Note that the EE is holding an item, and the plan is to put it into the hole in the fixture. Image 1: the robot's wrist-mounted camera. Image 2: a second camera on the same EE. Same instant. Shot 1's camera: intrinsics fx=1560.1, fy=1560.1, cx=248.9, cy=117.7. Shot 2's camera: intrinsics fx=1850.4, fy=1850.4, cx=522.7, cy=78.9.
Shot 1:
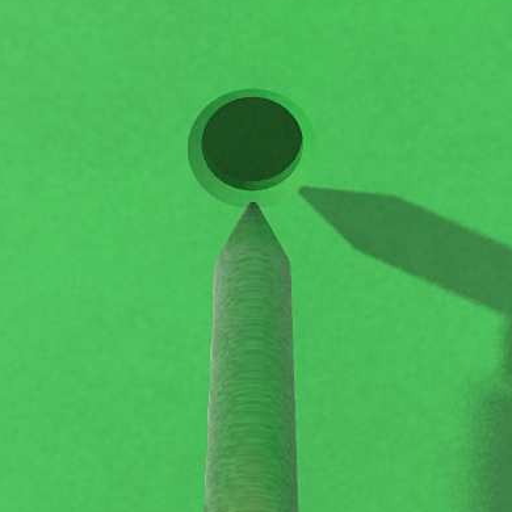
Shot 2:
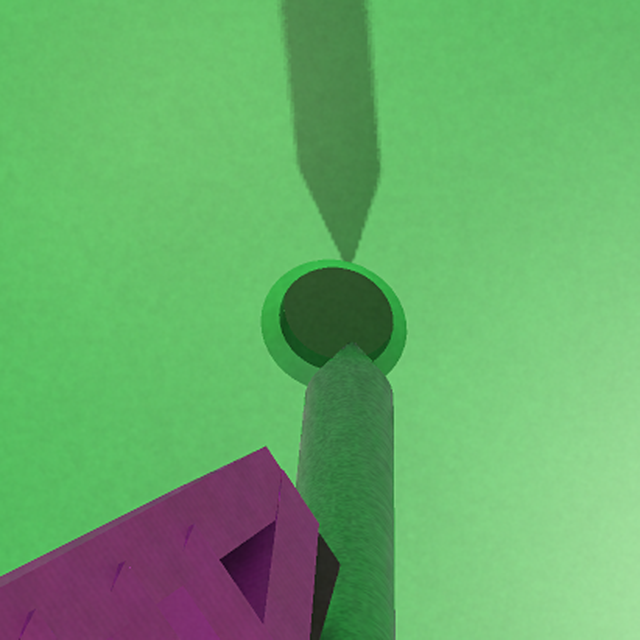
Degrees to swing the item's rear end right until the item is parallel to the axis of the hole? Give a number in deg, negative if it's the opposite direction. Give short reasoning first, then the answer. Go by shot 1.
Tip at (252, 206)
20 mm back along its center line: (252, 385)
If it were straight, that would be at (253, 343)
The difference has a component of 1.7 px left
At about 16.27 px/mm, that's 1.7 / 16.27 = 0.1 mm
Its rear end leans asin(0.1 / 20) = 0° that way
So: 0
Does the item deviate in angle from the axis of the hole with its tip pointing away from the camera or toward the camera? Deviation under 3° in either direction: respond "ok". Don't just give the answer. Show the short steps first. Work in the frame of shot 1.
If it were straight, the item would be seen about 25° from end-on
It's seen about 34° from end-on
Its rear end leans 34 - 25 = 9° away from the camera, so its tip points toward the camera
So: toward
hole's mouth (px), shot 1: (252, 149)
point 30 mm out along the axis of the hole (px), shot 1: (253, 349)
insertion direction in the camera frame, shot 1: [0.00, -0.37, 0.93]
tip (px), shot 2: (351, 347)
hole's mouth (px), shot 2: (333, 326)
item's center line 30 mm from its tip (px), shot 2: (340, 593)
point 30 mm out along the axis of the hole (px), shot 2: (238, 589)
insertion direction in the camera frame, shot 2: [0.07, -0.32, 0.94]
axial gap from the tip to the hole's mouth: 5.1 mm
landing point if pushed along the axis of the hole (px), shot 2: (363, 311)
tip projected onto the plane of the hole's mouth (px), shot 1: (252, 178)
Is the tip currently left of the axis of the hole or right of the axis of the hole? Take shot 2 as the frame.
right
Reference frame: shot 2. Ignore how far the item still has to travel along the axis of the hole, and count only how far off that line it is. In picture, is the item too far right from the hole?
Yes
